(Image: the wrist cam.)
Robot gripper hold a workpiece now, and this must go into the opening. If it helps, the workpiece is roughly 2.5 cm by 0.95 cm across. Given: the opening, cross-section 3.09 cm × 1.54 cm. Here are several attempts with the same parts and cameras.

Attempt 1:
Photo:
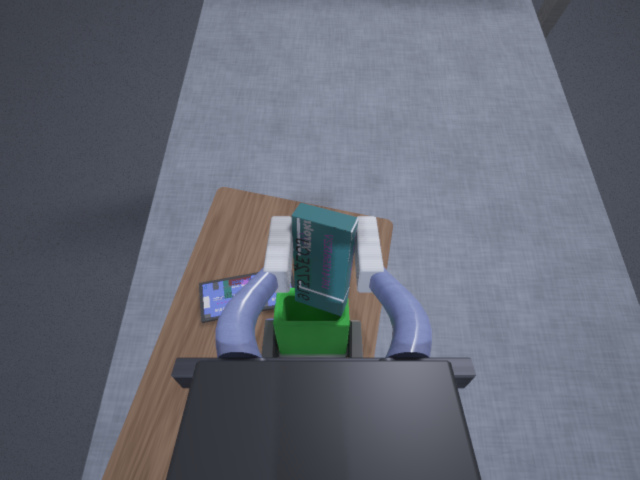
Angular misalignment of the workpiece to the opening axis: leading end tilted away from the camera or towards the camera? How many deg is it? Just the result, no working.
4° towards
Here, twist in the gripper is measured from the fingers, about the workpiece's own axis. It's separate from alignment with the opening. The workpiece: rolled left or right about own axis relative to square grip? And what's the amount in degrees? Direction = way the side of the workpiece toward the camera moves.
21° left
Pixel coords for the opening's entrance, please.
(311, 305)

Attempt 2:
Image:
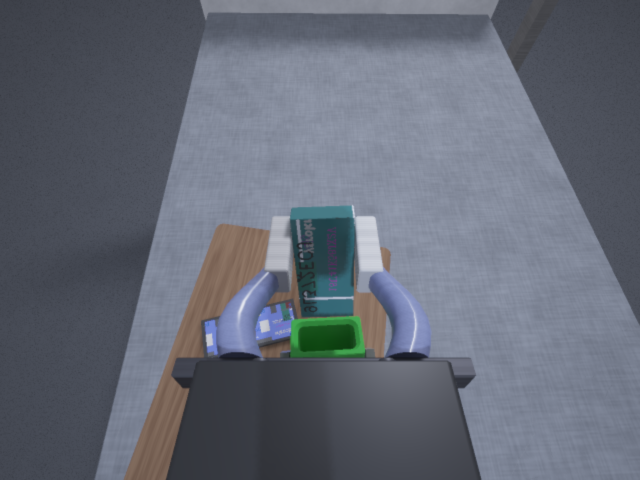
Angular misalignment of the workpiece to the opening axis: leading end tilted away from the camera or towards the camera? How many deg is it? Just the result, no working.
7° towards
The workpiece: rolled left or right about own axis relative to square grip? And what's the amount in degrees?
0°
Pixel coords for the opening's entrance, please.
(326, 335)

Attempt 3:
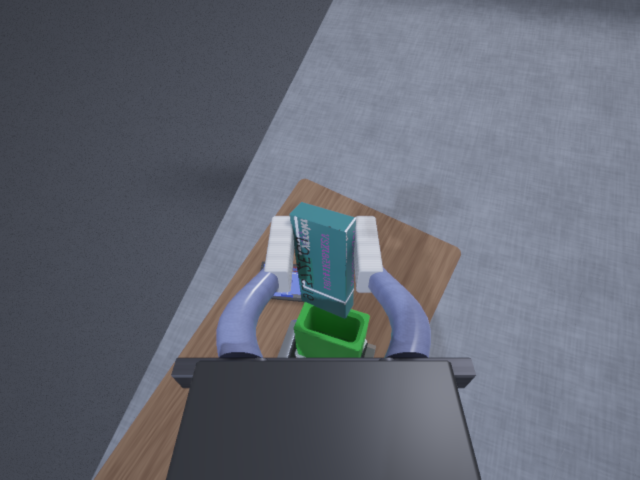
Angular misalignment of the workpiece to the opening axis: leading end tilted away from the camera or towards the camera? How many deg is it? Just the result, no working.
6° towards
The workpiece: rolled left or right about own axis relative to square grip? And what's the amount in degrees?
28° left
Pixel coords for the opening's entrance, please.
(332, 321)

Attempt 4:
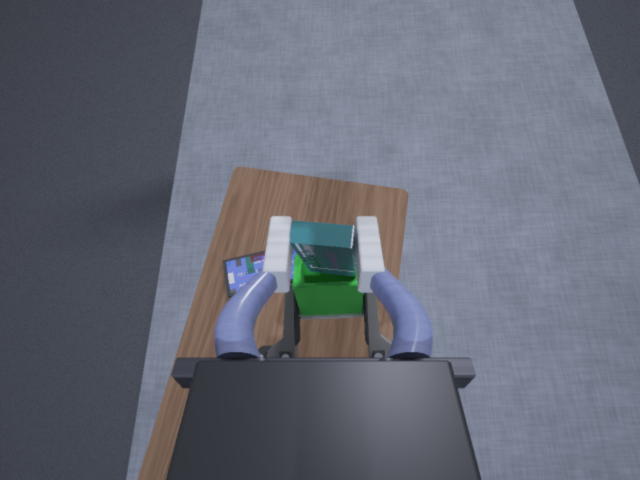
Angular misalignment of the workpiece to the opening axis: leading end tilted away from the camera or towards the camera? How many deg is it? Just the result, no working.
21° away
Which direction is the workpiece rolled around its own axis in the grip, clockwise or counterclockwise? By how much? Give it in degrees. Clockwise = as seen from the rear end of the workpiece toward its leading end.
7° clockwise
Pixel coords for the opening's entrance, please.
(327, 268)

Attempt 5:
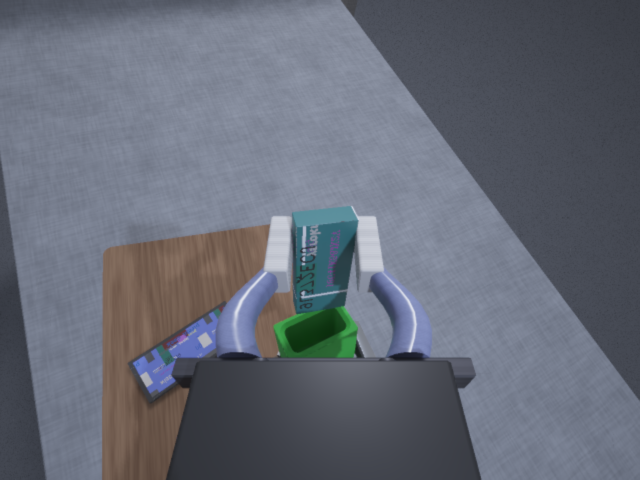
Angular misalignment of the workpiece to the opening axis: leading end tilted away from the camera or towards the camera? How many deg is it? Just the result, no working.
5° towards
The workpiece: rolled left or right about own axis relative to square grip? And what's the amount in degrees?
14° right
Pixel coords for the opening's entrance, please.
(315, 327)

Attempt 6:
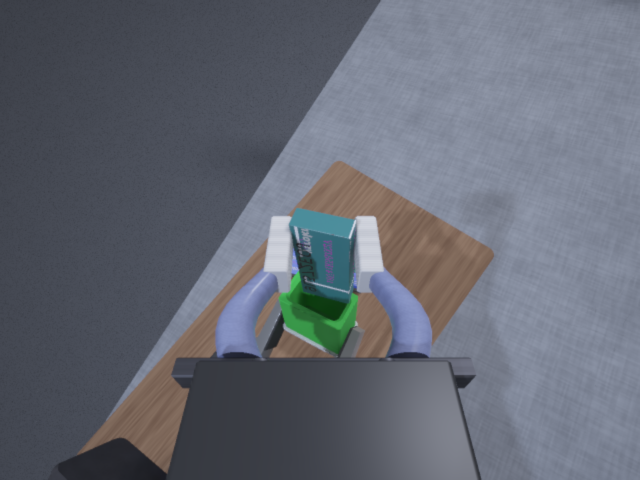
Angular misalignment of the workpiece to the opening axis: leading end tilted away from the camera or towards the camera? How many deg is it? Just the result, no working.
3° away
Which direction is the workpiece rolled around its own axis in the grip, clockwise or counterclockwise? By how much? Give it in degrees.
18° clockwise
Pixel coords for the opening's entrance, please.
(318, 297)

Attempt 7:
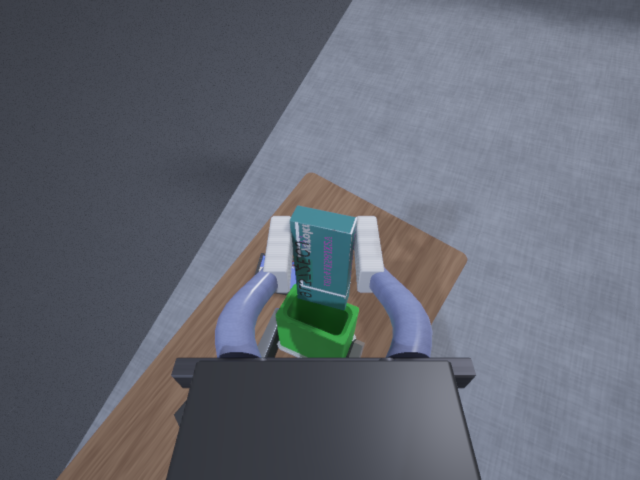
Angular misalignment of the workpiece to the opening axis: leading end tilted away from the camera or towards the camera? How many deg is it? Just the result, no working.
1° towards
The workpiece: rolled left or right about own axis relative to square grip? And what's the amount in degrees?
17° left
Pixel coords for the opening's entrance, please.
(317, 311)

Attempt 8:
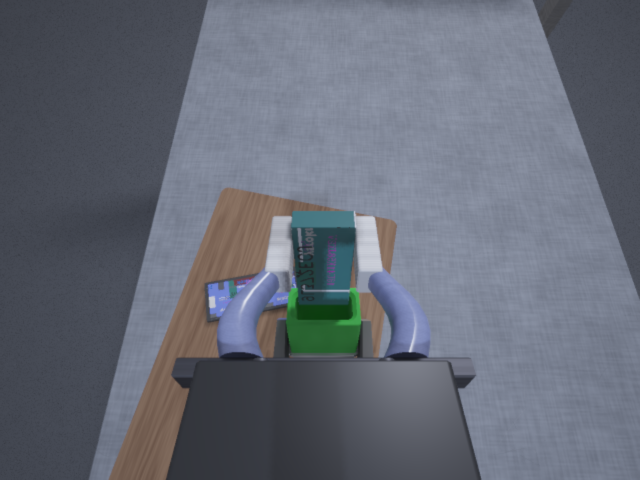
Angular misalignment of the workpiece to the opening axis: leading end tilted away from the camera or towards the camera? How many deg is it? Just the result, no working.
0°
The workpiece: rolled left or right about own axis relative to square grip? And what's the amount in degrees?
0°
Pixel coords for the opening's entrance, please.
(323, 305)
